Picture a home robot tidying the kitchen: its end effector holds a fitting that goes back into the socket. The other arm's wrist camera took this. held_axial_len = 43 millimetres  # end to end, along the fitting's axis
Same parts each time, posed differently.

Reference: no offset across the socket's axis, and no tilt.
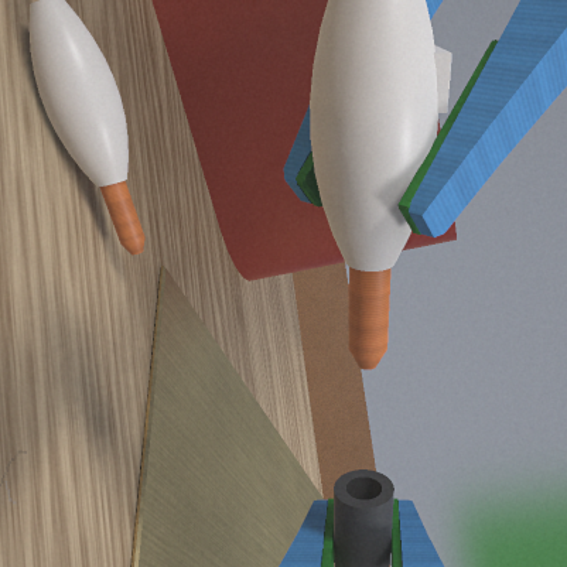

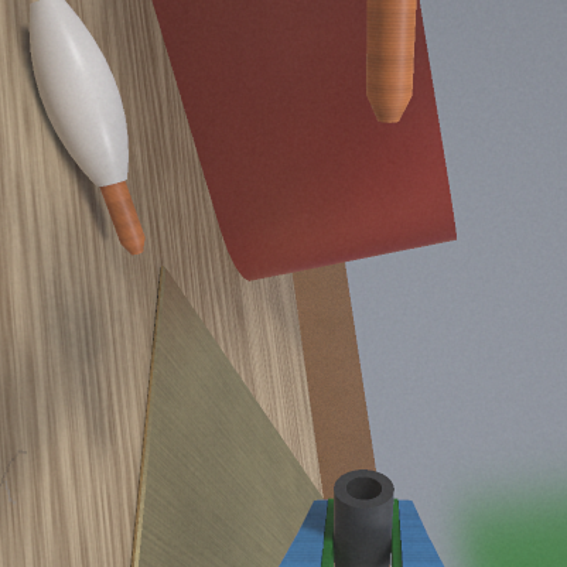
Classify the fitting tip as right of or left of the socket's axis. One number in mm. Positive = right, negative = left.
1

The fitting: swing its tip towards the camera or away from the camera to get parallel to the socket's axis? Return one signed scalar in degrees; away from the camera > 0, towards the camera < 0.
1

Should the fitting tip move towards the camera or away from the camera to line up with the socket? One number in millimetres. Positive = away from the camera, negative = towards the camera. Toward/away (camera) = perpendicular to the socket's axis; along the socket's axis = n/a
-3
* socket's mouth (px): (364, 488)
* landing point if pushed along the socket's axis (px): (375, 476)
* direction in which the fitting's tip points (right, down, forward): [-0.02, 0.85, 0.52]

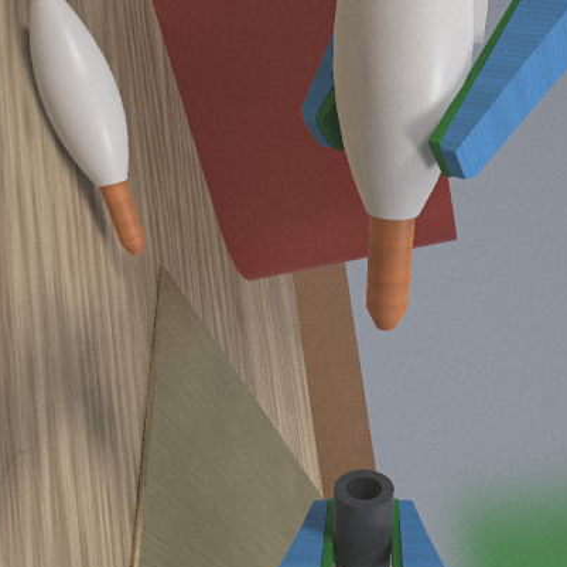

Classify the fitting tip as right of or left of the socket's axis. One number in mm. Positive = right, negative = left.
2

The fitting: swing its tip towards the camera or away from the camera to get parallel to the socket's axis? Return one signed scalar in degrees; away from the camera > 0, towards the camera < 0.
0

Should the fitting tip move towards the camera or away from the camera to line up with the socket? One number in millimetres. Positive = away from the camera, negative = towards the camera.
2
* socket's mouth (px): (364, 488)
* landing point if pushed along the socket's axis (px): (378, 500)
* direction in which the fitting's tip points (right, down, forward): [-0.05, 0.84, 0.54]

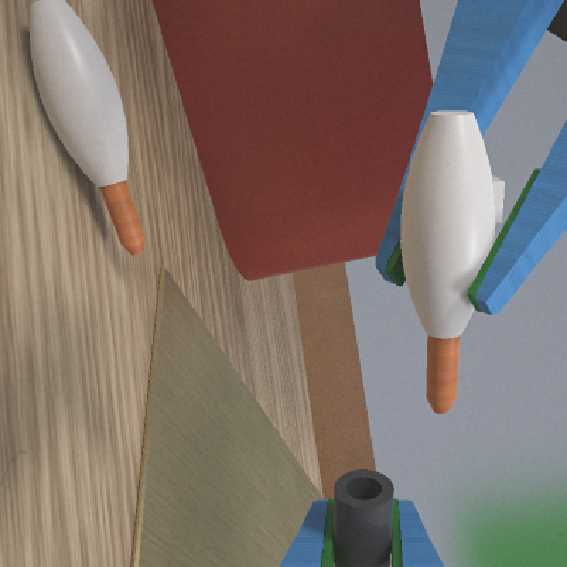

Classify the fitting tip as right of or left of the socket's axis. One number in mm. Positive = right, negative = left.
10

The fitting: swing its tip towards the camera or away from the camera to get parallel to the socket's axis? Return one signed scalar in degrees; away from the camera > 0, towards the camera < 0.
5

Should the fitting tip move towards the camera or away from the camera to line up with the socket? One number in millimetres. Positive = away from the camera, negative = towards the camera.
-18
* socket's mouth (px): (364, 488)
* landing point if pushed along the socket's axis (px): (439, 421)
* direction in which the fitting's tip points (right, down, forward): [0.01, 0.88, 0.47]
